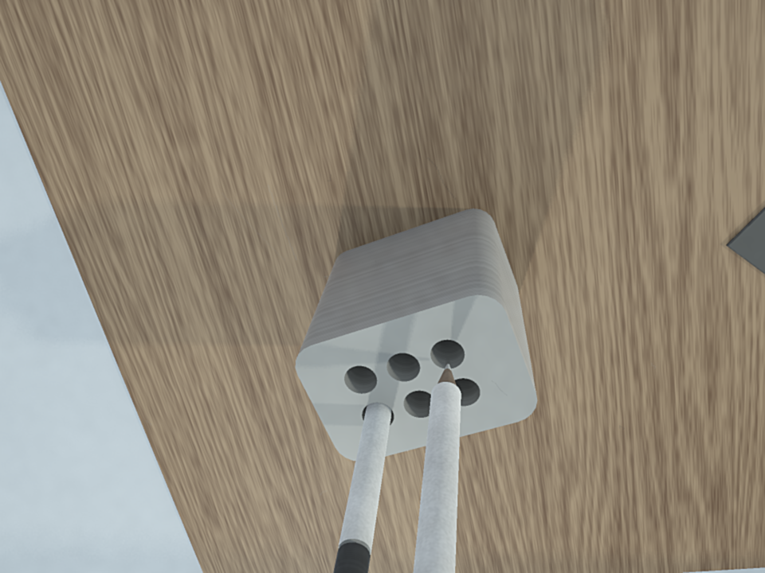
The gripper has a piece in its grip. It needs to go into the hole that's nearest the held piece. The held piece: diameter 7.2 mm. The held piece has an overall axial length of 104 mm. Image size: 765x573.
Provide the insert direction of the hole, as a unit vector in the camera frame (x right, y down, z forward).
[0.10, -0.43, 0.90]
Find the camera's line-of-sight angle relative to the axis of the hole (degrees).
31
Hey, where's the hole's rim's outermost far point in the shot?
(447, 369)
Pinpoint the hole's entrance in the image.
(447, 354)
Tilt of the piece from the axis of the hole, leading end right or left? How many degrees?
1° right
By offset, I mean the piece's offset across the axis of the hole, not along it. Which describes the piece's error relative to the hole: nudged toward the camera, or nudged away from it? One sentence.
It's nudged away from the camera.
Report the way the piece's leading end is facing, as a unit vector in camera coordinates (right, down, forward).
[0.13, -0.42, 0.90]
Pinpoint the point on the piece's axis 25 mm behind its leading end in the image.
(444, 422)
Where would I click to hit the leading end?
(448, 365)
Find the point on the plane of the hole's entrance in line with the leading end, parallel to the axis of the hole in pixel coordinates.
(448, 359)
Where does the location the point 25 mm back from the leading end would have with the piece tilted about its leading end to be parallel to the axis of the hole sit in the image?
(446, 422)
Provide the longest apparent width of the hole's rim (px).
34
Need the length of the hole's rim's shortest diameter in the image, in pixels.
29
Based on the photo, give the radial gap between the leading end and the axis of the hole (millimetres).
1.7
